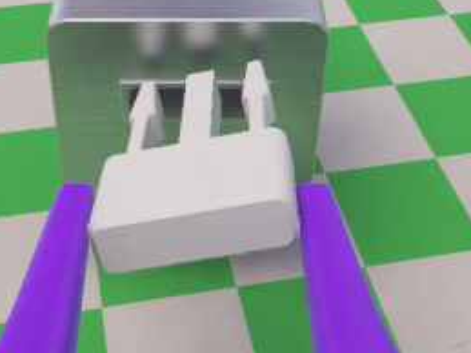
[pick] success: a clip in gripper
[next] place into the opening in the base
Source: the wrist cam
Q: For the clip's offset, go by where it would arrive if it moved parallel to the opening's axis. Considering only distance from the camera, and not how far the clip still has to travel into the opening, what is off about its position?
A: It is too close to the camera
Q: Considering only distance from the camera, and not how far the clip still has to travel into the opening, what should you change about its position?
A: Move it farther from the camera
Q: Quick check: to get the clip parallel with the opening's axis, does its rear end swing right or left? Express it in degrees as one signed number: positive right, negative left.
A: 3
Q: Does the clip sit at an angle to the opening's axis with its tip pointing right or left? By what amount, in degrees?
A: Right, 3 degrees
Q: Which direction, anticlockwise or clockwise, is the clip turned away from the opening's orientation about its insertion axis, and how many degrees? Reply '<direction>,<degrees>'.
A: anticlockwise,14
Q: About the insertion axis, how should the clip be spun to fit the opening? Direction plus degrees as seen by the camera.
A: CW 14°
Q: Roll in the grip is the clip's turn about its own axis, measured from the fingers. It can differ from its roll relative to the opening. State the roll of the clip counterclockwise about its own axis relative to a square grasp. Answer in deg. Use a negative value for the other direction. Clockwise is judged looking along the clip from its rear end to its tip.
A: 13
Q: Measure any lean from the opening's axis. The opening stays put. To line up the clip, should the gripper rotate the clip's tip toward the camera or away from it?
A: Rotate the tip 13° toward the camera.
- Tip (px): [204, 86]
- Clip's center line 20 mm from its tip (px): [200, 143]
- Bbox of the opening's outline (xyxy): [127, 88, 263, 118]
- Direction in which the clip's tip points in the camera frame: [0.05, -0.39, 0.92]
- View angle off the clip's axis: 27 degrees
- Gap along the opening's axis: 4 mm
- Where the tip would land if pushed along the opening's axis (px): [204, 74]
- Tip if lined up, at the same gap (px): [195, 116]
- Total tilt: 14 degrees
